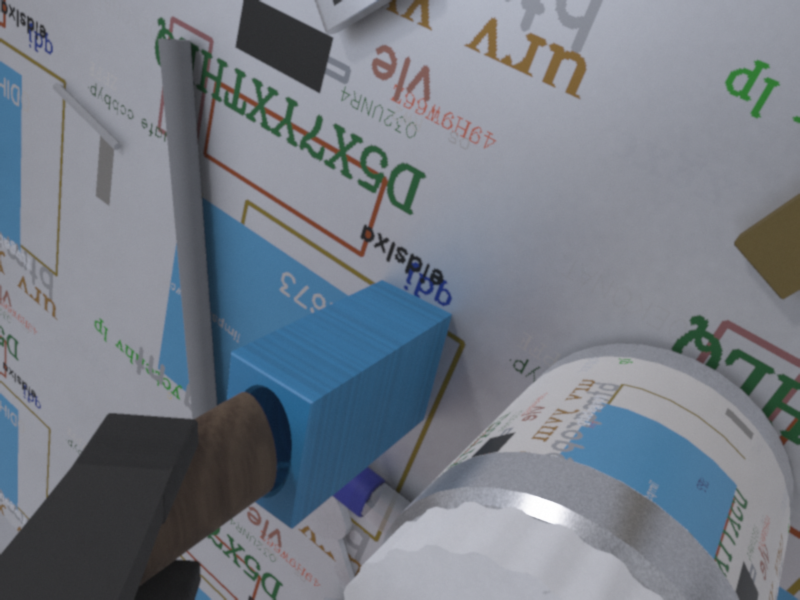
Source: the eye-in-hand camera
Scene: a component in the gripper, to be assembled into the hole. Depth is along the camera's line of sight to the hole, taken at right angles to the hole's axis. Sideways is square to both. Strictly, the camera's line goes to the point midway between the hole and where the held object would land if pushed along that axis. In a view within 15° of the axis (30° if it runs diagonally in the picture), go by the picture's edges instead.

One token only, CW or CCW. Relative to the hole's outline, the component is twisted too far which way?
CCW
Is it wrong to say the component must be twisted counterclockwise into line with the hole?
Yes
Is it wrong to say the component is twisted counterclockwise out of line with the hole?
No
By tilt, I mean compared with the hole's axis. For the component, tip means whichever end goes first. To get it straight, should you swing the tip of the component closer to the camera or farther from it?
farther
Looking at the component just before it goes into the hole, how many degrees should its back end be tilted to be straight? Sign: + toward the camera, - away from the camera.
+7.0°
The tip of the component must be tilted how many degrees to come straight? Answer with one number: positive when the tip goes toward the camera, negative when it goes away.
-7.0°
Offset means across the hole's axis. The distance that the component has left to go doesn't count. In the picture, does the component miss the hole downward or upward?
It misses upward in the picture.
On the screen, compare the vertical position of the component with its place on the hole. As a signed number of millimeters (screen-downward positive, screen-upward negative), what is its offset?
-0.7 mm
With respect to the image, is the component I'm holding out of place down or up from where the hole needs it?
up
